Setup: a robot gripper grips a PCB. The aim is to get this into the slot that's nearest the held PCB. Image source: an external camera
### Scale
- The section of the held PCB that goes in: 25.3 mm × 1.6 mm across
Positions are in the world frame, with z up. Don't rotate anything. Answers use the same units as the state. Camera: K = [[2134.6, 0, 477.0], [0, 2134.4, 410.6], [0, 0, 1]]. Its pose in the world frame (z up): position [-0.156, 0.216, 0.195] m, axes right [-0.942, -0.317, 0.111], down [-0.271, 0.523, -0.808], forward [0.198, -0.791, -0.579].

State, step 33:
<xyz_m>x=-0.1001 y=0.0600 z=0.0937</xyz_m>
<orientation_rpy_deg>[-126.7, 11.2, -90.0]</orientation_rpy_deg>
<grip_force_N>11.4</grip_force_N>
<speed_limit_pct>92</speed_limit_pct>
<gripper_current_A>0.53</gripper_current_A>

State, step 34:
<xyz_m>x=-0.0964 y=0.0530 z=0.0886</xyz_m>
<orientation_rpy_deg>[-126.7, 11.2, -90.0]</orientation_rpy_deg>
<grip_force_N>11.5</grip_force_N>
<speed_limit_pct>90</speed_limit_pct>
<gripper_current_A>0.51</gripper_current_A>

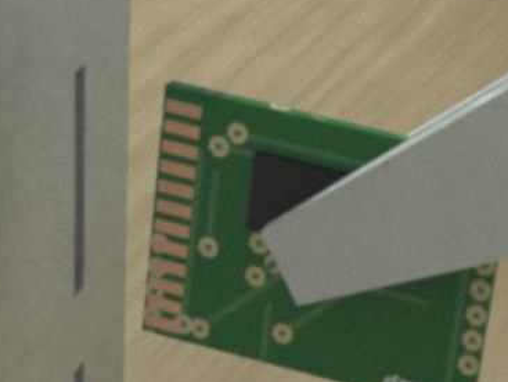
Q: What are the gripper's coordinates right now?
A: x=-0.0964 y=0.0530 z=0.0886
